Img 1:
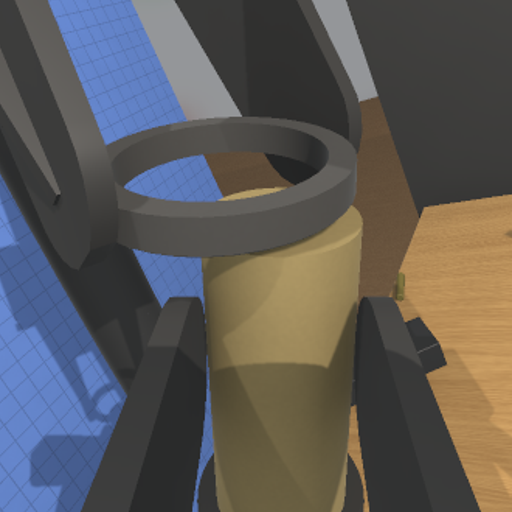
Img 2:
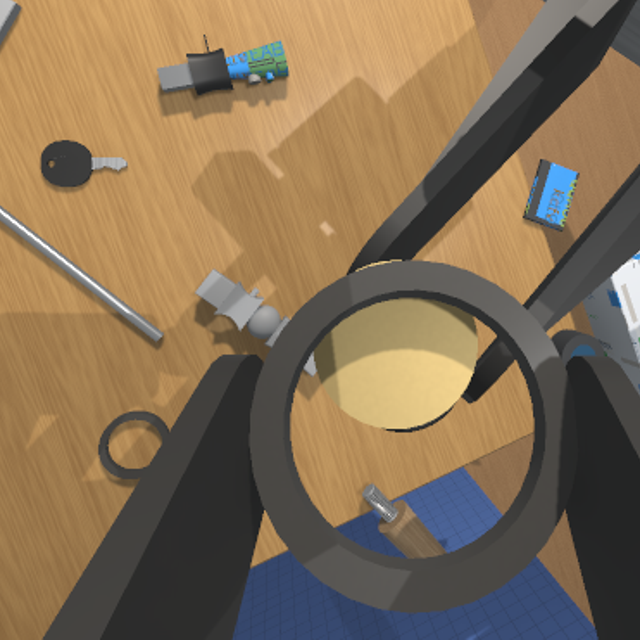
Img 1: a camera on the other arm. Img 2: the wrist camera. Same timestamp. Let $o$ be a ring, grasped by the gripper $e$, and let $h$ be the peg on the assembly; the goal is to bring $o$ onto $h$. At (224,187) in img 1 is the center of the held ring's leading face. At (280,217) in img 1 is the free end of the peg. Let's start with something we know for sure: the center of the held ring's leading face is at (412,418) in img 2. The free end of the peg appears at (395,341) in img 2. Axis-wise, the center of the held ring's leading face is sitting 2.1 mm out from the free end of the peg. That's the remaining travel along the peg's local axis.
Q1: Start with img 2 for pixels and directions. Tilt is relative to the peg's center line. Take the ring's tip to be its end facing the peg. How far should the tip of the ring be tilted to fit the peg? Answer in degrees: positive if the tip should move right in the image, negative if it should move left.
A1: +3°

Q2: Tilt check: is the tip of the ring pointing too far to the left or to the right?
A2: left

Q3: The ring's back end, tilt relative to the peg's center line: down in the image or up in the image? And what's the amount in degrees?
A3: up, 1 degree

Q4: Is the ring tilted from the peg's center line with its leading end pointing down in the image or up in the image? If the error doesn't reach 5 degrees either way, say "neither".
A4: neither

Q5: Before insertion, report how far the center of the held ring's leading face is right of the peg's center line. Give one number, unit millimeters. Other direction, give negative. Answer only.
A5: 2

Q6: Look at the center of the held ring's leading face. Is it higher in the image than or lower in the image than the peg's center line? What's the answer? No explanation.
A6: lower

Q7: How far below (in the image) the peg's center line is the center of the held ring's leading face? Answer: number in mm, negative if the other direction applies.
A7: 10
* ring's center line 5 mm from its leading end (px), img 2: (415,419)
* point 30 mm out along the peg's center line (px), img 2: (382,303)
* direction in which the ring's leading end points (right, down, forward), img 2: [-0.03, 0.32, 0.95]
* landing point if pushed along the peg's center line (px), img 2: (412,418)
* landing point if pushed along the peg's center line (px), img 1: (224,201)

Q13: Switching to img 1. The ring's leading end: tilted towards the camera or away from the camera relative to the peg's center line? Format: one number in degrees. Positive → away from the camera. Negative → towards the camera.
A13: 3

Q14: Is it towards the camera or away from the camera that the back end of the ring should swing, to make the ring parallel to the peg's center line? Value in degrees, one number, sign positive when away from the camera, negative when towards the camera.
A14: 3
